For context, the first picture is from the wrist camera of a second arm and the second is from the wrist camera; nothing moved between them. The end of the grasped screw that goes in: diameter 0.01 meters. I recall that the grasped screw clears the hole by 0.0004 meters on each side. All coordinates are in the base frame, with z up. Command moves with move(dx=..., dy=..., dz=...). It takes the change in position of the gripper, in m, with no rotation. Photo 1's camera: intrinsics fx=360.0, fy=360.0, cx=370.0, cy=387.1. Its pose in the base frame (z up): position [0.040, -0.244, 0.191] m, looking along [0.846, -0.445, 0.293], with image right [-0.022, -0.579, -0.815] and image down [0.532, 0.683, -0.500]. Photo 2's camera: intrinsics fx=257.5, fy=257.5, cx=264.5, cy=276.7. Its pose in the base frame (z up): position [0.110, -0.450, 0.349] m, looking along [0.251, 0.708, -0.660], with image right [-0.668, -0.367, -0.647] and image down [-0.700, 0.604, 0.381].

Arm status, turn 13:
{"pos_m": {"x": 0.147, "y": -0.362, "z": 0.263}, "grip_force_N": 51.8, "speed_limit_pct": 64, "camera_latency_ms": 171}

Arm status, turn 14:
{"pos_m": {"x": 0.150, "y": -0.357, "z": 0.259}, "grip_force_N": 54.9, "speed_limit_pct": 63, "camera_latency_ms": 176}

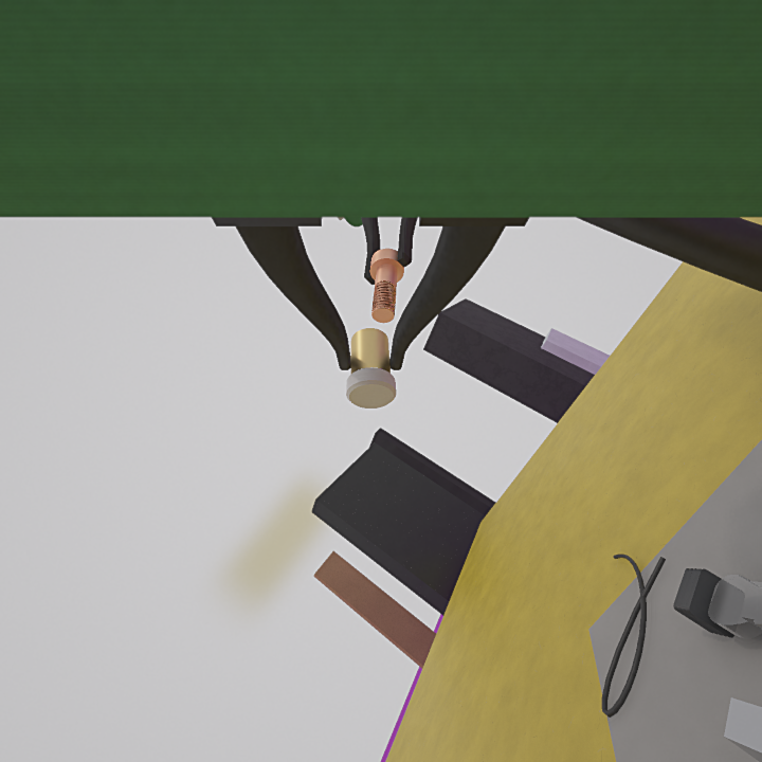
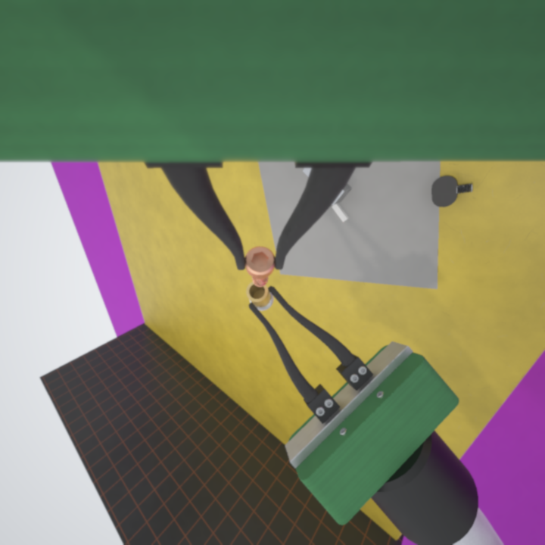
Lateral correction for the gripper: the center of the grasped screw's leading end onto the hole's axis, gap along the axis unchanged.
move(dx=0.000, dy=0.003, dz=0.005)
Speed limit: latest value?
63%
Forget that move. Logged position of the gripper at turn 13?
{"x": 0.147, "y": -0.362, "z": 0.263}
